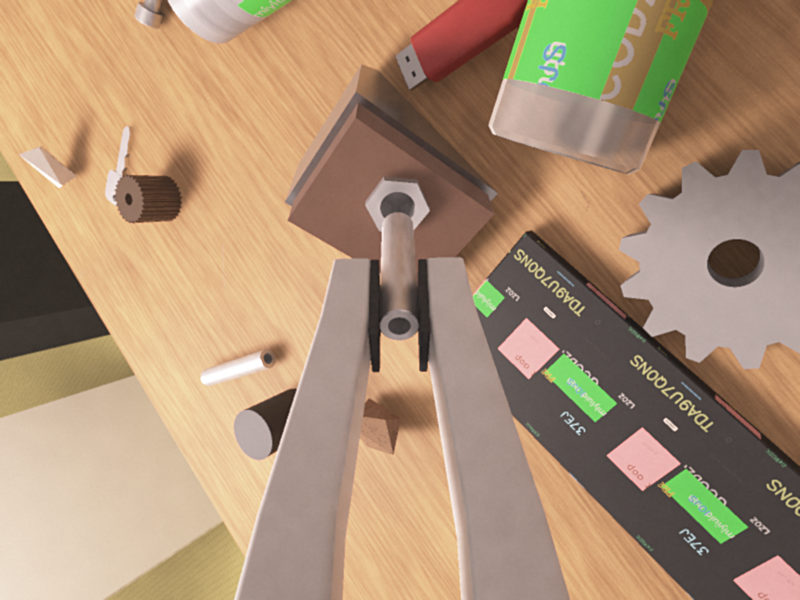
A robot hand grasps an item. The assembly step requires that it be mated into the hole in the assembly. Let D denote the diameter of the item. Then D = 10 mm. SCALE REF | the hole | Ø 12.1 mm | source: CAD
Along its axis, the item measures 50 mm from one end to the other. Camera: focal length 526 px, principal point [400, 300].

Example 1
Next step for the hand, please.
It's lined up and straight, so slide it straight in.
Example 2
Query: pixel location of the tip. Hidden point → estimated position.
[397, 226]
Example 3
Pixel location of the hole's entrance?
[397, 208]
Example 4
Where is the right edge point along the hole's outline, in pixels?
[415, 207]
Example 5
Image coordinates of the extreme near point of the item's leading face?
[397, 212]
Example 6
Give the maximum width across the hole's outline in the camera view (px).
35
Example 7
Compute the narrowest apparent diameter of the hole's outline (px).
32
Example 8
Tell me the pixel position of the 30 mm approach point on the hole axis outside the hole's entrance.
[398, 255]
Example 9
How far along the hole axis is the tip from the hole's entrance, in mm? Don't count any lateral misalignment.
12.5 mm
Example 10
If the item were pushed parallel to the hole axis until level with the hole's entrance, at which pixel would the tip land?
[397, 208]
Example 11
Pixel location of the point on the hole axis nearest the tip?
[397, 226]
